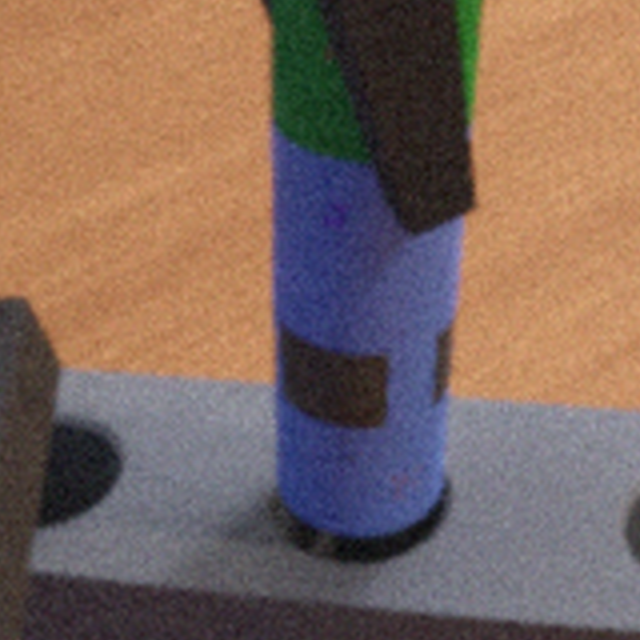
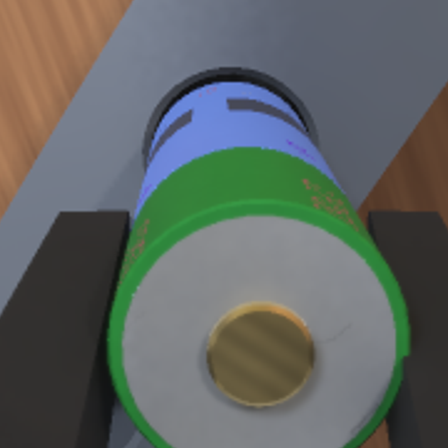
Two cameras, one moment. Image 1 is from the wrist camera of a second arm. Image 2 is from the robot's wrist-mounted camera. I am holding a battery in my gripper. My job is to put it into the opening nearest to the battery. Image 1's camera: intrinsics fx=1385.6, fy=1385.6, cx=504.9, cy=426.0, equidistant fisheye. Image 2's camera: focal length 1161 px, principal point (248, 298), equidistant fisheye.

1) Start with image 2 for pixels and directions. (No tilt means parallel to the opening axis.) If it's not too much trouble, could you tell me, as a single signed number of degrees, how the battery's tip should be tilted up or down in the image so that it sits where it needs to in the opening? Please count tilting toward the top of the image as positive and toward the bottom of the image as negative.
+4°
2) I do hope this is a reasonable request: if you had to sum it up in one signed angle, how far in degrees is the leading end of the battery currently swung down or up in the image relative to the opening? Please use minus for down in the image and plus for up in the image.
-4°
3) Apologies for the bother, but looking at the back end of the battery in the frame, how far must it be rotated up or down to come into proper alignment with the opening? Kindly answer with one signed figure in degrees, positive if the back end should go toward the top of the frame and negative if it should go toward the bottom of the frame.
-4°
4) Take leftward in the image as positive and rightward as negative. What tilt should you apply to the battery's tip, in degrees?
-3°
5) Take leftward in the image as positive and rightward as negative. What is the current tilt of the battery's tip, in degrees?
3°
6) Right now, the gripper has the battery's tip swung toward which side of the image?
Left
